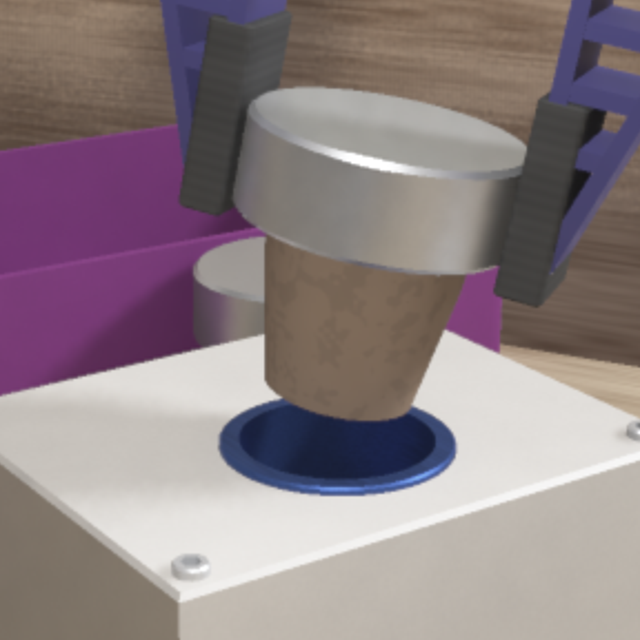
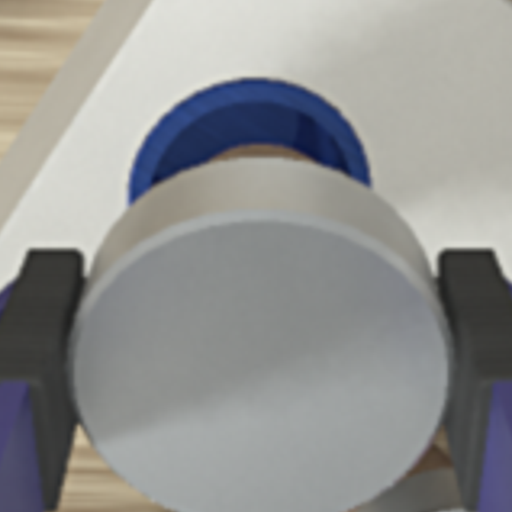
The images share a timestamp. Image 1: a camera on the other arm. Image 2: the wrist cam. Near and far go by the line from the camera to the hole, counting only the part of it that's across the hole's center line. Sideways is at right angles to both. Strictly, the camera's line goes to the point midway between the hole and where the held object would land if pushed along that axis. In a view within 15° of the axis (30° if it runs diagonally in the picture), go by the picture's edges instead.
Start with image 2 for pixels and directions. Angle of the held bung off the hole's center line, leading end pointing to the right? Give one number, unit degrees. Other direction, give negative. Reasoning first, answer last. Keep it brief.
Leading end at (260, 220)
30 mm back along its center line: (260, 319)
If it were straight, that would be at (298, 305)
The difference has a component of 40.2 px to the left
At about 7.67 px/mm, that's 40.2 / 7.67 = 5.2 mm
Its rear end leans asin(5.2 / 30) = 10° that way, so its leading end points to the right
=> 10
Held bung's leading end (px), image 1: (337, 388)
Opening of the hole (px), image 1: (337, 437)
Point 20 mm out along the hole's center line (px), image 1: (338, 327)
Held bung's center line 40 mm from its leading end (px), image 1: (384, 162)
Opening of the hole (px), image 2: (251, 199)
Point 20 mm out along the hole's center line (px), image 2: (273, 248)
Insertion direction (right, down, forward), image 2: [-0.16, -0.22, 0.96]
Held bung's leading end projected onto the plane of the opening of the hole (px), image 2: (251, 199)
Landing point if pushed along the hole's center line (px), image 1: (337, 438)
